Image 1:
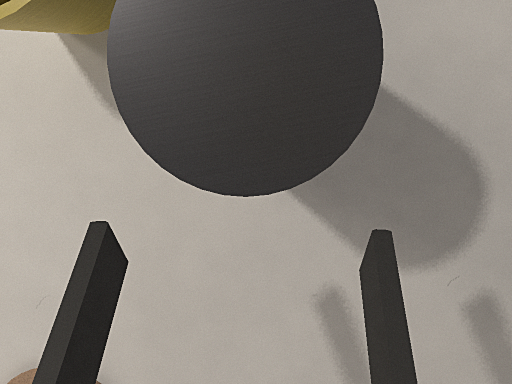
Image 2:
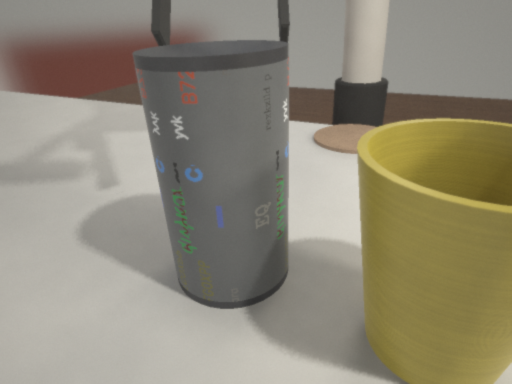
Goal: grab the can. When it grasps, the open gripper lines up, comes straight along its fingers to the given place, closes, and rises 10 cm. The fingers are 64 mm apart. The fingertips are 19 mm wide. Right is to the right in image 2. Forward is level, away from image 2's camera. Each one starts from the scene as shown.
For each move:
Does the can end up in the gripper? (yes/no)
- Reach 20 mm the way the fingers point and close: no
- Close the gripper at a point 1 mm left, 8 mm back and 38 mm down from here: no
